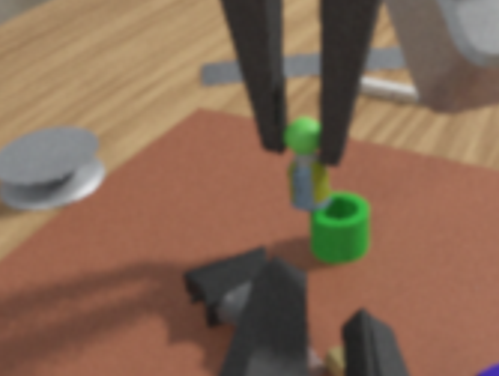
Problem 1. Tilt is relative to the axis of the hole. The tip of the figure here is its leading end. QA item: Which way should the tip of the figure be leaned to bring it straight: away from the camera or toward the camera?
The tip should be leaned 8° away from the camera.

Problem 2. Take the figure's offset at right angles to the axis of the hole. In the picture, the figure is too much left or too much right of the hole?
Too much left

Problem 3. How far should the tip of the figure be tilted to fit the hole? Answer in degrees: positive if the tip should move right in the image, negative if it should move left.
-4°

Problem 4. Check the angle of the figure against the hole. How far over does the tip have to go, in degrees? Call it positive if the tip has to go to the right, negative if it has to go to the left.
-4°
